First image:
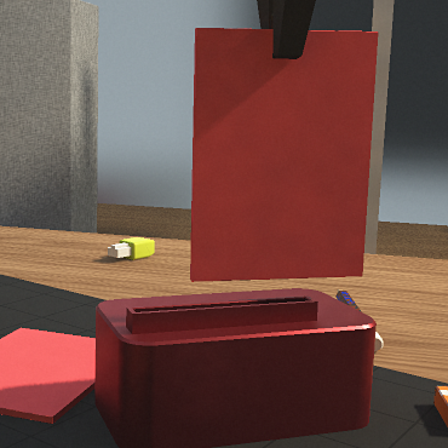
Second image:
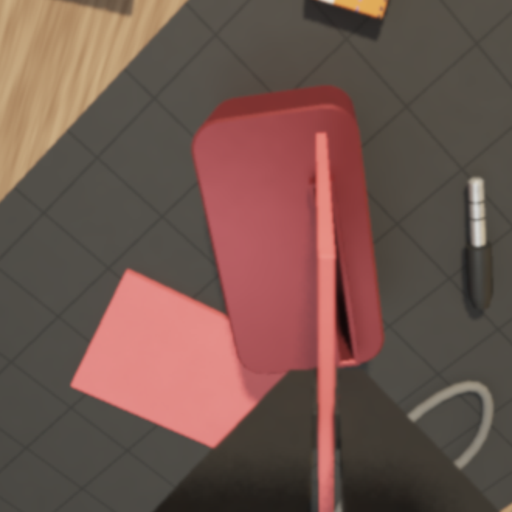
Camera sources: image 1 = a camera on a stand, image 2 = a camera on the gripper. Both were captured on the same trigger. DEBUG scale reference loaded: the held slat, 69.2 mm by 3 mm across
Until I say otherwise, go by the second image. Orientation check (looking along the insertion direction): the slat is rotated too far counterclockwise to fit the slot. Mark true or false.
False
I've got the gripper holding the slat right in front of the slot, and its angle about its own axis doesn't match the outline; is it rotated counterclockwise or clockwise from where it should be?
It's rotated 7.9° clockwise from where it should be.
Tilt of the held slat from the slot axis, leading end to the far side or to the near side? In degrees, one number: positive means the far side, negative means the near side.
-0.8
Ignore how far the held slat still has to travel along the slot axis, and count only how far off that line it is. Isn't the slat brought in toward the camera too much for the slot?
Yes
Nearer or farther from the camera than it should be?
nearer
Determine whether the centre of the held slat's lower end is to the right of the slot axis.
No
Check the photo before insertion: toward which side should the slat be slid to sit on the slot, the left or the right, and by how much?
The right, 5 mm
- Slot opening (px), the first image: [224, 304]
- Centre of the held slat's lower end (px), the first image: [277, 278]
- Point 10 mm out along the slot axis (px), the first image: [225, 278]
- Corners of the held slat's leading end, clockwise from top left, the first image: [190, 279], [359, 274], [362, 276], [191, 282]
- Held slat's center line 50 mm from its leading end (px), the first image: [282, 150]
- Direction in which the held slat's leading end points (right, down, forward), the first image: [-0.01, 0.98, 0.19]
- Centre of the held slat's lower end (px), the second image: [321, 232]
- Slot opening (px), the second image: [335, 279]
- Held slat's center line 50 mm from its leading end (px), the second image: [323, 303]
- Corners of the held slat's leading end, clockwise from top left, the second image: [316, 132], [325, 132], [325, 320], [317, 320]
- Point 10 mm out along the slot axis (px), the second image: [335, 292]
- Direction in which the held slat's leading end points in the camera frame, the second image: [-0.02, -0.39, 0.92]
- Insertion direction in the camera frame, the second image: [0.00, -0.37, 0.93]
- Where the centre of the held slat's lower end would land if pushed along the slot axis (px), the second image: [321, 223]
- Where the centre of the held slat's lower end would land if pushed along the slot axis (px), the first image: [276, 299]
